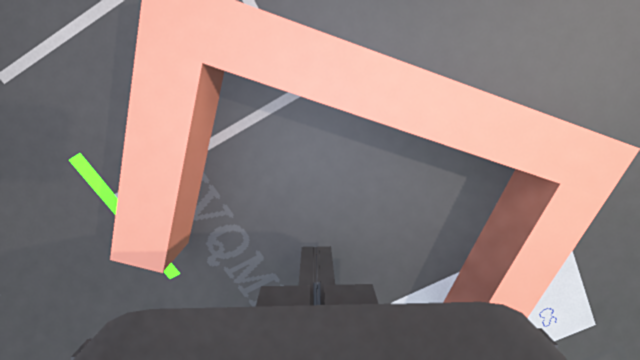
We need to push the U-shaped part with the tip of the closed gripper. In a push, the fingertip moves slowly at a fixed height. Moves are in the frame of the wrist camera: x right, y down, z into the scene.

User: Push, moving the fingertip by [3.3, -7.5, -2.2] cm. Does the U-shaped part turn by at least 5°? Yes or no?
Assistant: No

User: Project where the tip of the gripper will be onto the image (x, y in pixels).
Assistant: [415, 61]

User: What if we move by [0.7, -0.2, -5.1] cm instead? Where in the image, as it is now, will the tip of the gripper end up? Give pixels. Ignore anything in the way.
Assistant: [346, 329]
